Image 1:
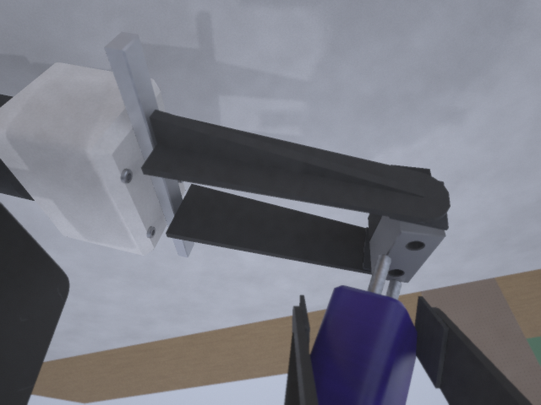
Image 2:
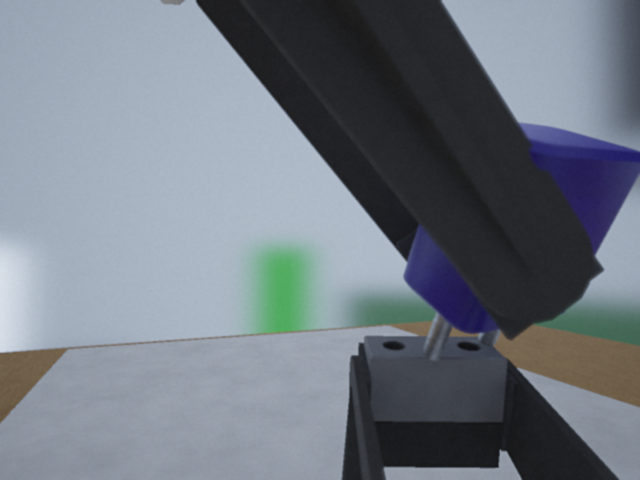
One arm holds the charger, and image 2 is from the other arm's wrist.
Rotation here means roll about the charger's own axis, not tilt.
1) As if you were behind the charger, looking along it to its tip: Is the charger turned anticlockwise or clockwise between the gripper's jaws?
Anticlockwise

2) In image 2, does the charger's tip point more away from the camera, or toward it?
Away
